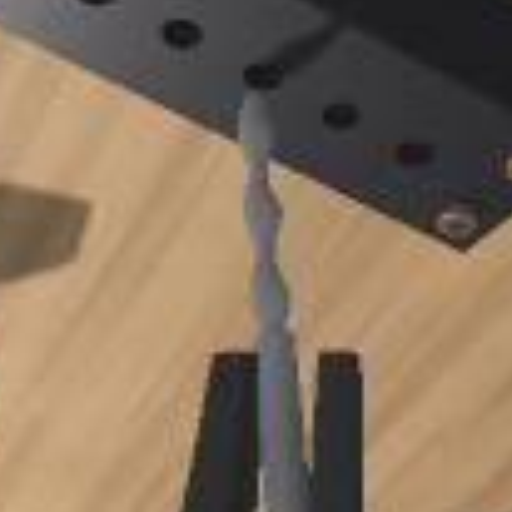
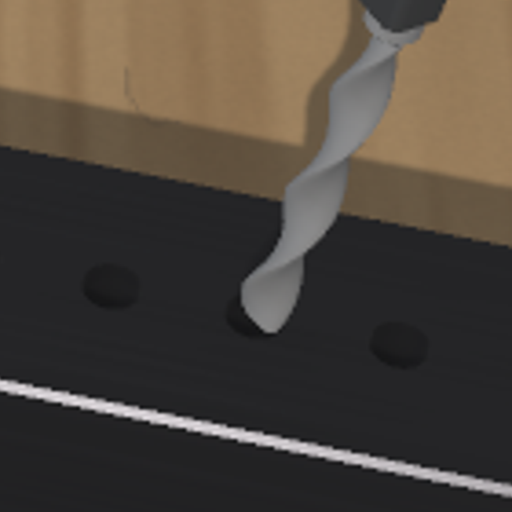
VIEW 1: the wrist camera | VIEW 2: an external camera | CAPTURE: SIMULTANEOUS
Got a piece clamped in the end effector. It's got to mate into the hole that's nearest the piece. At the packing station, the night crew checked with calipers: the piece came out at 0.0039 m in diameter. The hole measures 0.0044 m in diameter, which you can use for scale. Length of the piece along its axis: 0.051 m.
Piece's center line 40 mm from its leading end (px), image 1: x=284, y=463
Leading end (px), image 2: x=259, y=313
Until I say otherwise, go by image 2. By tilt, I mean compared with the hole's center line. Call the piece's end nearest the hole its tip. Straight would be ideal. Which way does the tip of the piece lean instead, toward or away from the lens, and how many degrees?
Toward the lens, 3°
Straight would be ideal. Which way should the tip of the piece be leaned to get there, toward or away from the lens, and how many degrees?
Away from the lens, 3°
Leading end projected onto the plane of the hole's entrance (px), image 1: x=255, y=86
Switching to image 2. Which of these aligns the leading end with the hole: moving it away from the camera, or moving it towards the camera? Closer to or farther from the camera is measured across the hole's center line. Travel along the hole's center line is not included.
Away
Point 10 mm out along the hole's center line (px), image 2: x=278, y=219
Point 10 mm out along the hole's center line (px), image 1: x=256, y=148
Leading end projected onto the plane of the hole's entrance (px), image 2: x=254, y=335
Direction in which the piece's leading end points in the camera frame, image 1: [-0.14, -0.68, 0.72]
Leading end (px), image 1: x=253, y=102
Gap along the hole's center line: 2.3 mm
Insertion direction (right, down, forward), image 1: [0.00, -0.64, 0.77]
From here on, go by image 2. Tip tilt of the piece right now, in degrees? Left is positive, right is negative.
+8°
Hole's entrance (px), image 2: x=254, y=315
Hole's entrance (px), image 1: x=263, y=76
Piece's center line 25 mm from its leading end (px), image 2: x=376, y=59
